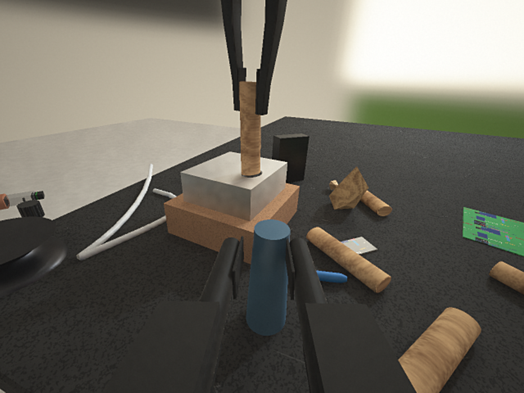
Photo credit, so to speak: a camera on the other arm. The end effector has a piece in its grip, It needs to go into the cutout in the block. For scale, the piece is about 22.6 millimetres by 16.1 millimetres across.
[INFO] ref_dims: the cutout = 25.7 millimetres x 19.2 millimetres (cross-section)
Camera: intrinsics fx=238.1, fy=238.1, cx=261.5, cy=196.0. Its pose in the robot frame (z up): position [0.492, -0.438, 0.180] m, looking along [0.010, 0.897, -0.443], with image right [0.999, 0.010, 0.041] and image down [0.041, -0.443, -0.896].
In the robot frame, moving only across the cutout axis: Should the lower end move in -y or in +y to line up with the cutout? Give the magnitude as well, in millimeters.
Can't tell exactly from this view: probably between 3.0 mm -y and 10.0 mm +y. I'd look again from closer, or from another side.
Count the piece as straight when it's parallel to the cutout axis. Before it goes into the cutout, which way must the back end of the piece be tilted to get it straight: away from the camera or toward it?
The back end must be tilted 3.6° toward the camera.
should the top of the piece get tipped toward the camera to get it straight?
yes
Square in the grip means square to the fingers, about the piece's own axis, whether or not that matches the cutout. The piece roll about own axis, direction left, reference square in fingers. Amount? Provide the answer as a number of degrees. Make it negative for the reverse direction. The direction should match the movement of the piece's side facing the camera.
16.5
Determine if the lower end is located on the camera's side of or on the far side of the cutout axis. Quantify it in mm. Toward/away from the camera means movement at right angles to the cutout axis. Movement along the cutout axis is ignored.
Can't tell exactly from this view: somewhere between 13.0 mm to the camera's side and 0.0 mm. I'd look again from closer, or from another side.
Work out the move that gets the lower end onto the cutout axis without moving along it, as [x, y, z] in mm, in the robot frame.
[1.3, 1.9, 0.0]
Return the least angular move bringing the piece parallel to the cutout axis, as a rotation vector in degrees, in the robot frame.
[4, 2, 0]
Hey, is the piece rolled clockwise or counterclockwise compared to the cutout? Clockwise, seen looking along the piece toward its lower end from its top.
clockwise
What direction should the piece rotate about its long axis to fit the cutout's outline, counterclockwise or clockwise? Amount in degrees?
24.7 degrees counterclockwise
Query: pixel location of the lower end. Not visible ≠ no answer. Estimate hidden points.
(250,173)
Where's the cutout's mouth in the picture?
(252,173)
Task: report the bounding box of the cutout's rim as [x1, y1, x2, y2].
[242, 169, 261, 177]
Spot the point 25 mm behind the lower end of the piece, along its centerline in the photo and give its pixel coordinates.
(250,149)
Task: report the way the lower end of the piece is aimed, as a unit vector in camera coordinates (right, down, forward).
[-0.01, 0.92, 0.39]
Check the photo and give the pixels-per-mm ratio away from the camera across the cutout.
0.3
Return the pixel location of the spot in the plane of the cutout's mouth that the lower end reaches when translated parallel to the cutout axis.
(250,173)
